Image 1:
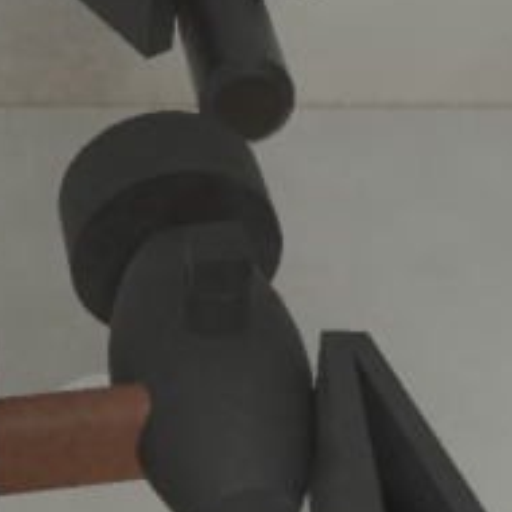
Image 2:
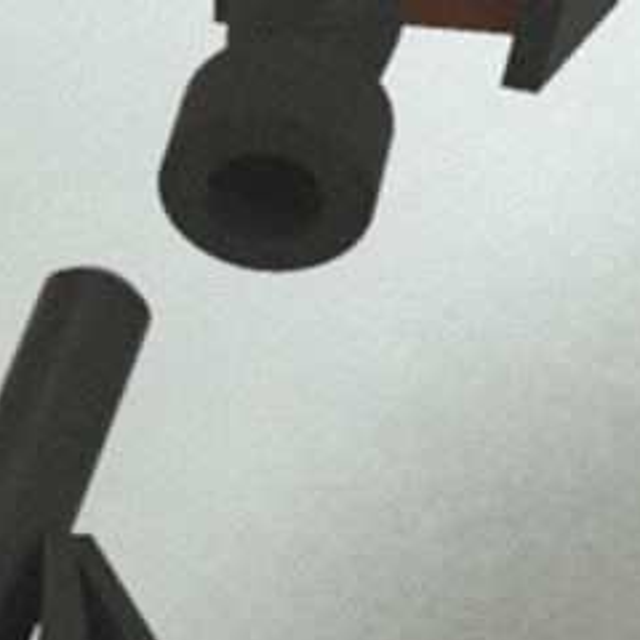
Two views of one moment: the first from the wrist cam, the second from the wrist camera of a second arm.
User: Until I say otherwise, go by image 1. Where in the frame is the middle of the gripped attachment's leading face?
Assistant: (160, 196)
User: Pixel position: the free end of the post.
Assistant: (248, 108)
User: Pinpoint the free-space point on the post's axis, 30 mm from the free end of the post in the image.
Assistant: (310, 316)
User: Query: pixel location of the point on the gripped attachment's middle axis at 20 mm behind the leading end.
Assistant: (205, 362)
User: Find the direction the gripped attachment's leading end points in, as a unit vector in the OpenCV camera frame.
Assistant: [-0.19, -0.73, 0.65]
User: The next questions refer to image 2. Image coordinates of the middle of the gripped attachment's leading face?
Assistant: (263, 199)
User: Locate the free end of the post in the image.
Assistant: (100, 293)
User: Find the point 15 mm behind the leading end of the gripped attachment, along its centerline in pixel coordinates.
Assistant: (301, 64)
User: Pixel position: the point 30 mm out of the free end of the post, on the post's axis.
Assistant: (214, 5)
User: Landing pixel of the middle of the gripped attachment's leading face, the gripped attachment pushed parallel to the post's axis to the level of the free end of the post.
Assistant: (218, 323)
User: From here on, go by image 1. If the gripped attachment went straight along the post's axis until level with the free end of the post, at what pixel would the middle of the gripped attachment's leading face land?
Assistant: (145, 121)
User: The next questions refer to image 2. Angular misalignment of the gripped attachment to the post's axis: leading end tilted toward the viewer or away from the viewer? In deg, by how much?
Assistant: 5° toward
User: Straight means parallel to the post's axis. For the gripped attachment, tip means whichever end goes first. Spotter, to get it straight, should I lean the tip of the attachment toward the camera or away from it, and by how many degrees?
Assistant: Away from the camera, 5°
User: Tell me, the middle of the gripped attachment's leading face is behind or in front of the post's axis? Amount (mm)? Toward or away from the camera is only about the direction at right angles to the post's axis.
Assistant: 1.4 mm in front
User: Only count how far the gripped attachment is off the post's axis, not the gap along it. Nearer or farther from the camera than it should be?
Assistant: nearer
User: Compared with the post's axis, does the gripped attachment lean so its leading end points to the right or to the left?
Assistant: right
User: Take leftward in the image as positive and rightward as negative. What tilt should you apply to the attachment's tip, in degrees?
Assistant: 3°
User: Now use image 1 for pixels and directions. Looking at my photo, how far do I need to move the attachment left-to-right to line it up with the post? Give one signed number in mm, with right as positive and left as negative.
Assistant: +9.2 mm
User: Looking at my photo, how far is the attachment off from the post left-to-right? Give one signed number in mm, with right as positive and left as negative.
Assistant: -9.2 mm
